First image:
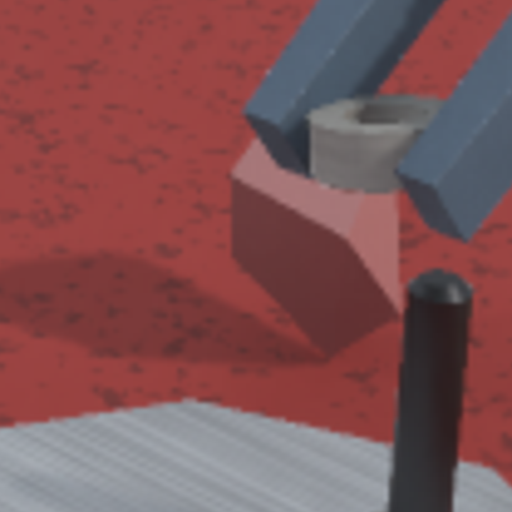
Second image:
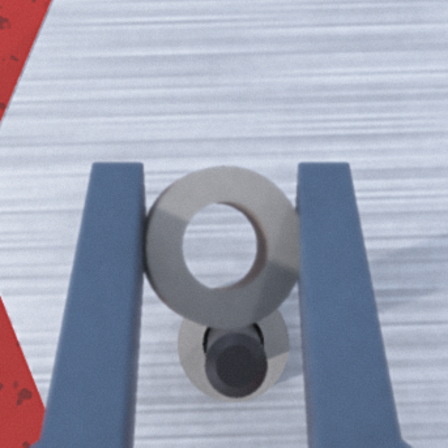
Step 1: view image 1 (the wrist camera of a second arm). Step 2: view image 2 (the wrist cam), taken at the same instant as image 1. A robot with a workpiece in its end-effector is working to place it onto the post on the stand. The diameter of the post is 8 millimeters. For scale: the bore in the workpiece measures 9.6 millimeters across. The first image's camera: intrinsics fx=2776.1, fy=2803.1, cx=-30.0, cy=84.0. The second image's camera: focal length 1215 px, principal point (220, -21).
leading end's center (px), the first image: (387, 172)
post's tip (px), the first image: (441, 278)
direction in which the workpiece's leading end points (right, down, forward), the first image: [0.08, 0.97, 0.23]
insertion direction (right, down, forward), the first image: [-0.03, 0.94, 0.35]
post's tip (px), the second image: (236, 366)
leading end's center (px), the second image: (215, 245)
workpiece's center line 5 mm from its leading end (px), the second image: (223, 245)
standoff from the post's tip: 18 mm
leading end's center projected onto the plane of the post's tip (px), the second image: (216, 245)
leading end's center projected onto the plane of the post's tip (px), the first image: (375, 317)

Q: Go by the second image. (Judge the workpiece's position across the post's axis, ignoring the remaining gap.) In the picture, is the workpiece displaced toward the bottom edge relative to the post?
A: No

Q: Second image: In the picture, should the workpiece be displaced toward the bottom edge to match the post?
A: Yes

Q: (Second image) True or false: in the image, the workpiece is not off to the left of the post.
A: False

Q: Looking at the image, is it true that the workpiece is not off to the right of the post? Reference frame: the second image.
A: Yes

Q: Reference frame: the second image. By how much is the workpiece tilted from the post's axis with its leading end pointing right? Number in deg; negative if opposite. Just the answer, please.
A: -9

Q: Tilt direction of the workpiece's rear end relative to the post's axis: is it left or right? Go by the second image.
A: right

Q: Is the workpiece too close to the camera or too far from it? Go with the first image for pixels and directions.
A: Too close
